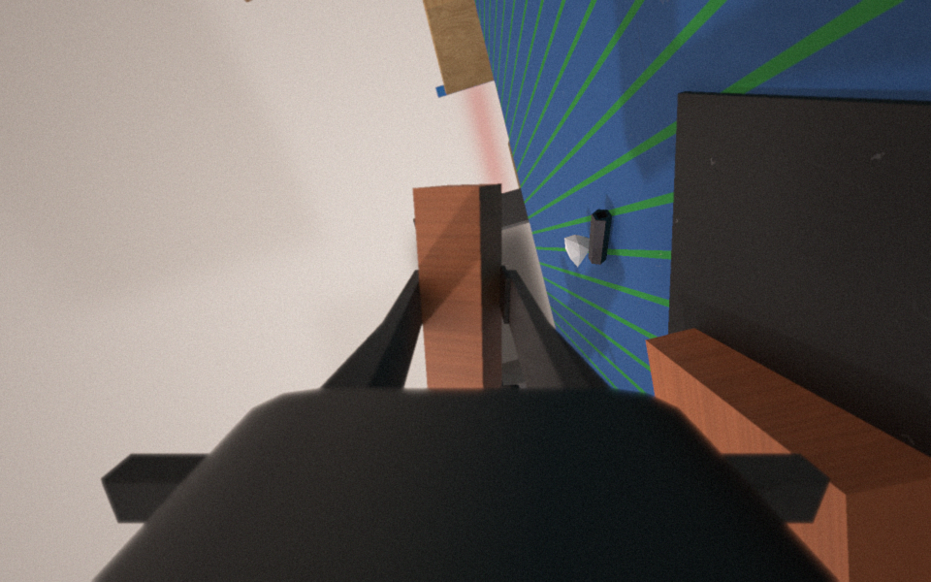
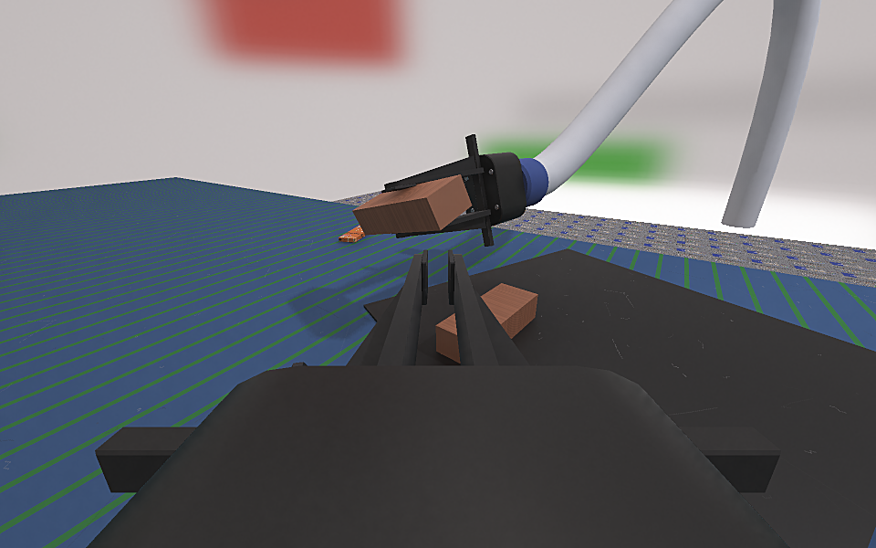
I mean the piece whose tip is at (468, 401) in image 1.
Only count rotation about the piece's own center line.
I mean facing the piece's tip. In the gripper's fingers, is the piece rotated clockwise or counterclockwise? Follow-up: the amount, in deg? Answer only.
17° counterclockwise
